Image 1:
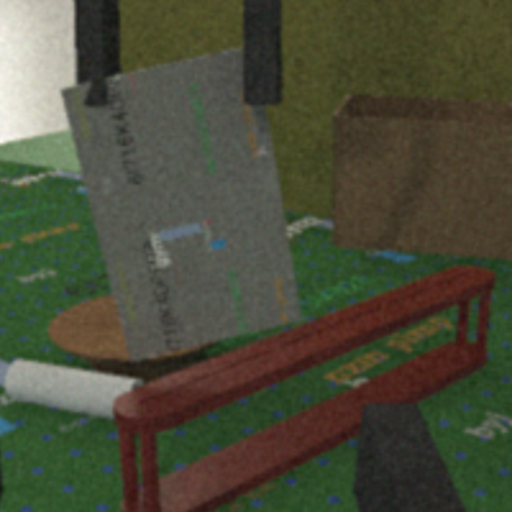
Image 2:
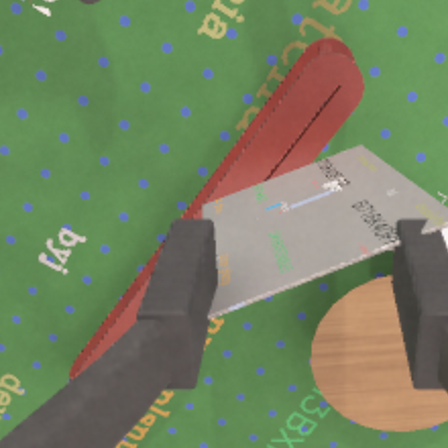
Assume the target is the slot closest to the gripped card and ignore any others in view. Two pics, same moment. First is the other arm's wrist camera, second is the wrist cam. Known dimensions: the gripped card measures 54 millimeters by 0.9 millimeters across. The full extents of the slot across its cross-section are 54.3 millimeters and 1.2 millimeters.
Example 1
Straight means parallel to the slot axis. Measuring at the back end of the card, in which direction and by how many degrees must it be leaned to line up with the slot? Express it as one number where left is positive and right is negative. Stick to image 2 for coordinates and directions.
+7.6°
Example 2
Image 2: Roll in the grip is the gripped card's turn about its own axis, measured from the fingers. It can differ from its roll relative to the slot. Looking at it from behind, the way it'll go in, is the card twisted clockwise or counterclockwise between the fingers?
counterclockwise
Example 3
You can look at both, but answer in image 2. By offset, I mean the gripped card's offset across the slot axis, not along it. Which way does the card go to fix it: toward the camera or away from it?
Toward the camera, 5 mm.
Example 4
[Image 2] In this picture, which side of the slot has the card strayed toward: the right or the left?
It has strayed toward the left.
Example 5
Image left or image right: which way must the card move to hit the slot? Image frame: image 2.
Image right
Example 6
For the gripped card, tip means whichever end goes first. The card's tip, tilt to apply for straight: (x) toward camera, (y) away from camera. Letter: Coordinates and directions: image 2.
x
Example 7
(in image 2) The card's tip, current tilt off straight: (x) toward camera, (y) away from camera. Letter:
y
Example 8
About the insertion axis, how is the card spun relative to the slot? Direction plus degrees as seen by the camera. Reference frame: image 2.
CW 33.9°
